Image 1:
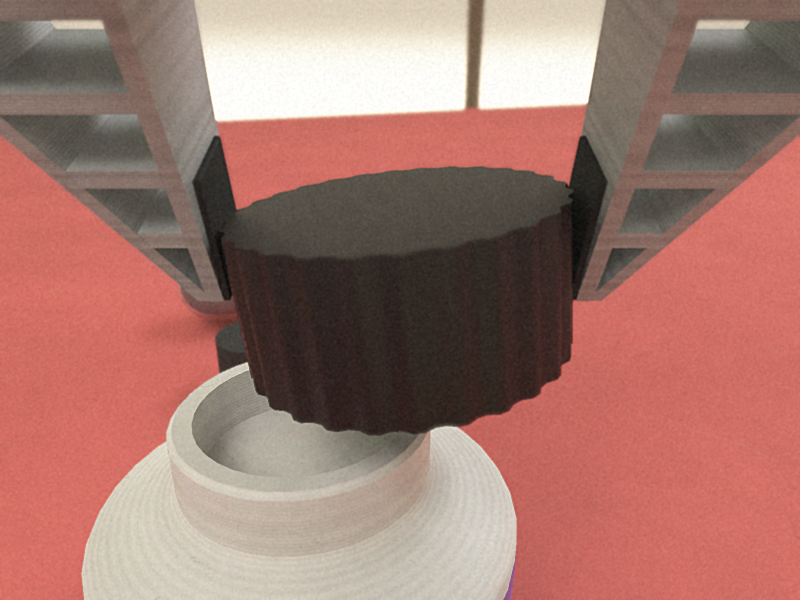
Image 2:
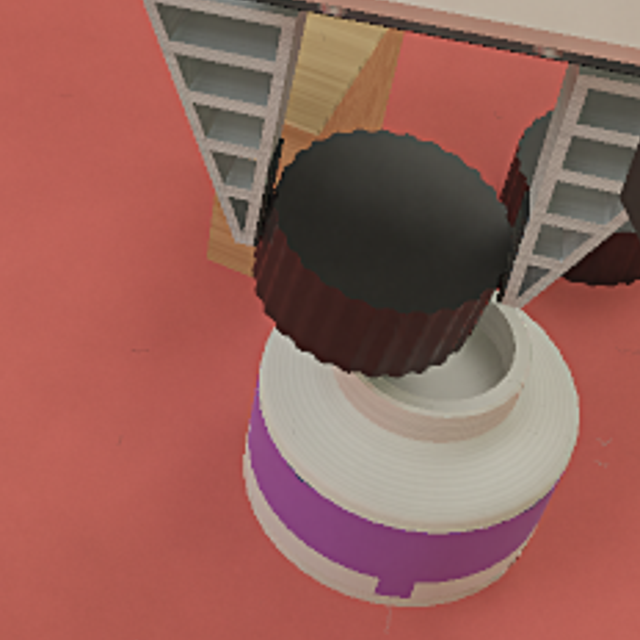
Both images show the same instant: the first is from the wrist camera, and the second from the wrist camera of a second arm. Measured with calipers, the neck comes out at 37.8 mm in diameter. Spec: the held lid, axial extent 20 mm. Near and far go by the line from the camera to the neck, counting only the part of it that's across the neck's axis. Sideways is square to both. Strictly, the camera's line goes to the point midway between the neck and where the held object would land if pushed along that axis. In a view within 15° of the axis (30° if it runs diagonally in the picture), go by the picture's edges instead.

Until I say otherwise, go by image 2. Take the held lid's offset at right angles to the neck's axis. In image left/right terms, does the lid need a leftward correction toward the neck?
No
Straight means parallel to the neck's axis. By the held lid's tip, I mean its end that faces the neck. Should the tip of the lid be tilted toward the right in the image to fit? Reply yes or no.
yes
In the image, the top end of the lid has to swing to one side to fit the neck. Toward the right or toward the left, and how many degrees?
Toward the left, 6°
